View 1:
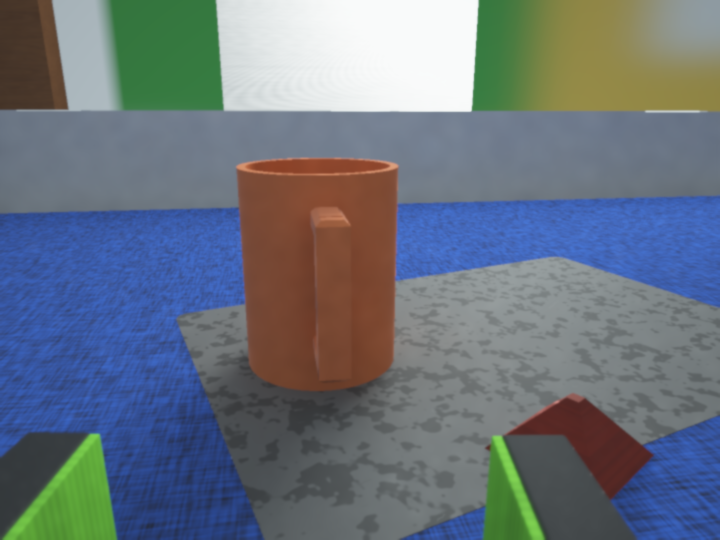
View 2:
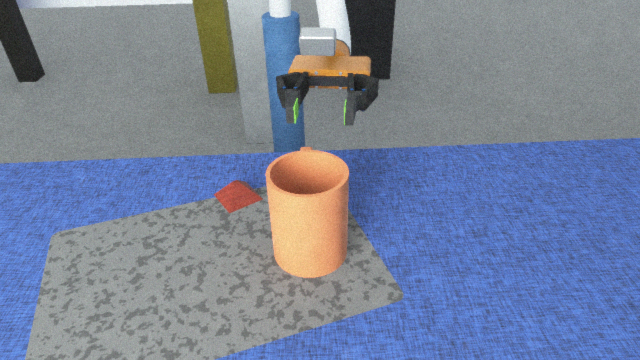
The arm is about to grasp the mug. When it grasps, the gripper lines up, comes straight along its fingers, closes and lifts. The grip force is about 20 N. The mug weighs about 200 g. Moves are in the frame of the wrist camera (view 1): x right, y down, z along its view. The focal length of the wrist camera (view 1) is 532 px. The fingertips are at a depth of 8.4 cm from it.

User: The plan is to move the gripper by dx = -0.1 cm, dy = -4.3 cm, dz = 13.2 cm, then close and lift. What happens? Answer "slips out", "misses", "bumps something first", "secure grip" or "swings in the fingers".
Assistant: secure grip

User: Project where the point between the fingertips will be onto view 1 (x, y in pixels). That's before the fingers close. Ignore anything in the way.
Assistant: [332, 250]

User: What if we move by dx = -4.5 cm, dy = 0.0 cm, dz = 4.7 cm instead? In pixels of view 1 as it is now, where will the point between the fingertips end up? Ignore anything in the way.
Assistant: [137, 414]

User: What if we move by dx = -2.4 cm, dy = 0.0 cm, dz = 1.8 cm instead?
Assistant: [183, 455]
